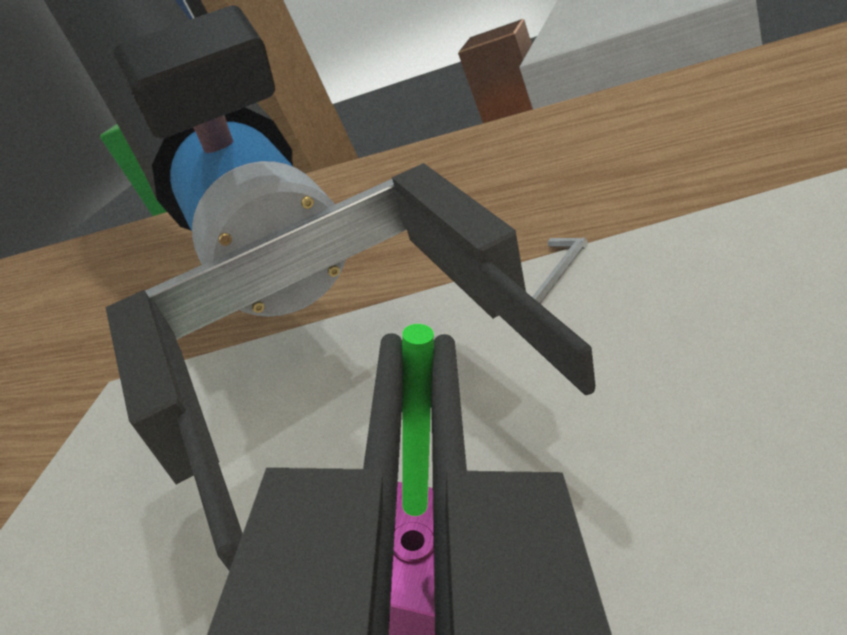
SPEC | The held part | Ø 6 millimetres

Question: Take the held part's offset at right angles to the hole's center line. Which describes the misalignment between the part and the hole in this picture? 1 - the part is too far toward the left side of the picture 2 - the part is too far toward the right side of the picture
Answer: 2
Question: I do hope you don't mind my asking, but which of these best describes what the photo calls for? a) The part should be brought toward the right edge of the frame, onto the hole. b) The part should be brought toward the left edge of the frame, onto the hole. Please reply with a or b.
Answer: b
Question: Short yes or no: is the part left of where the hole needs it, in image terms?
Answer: No
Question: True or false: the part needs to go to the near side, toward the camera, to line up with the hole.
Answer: False
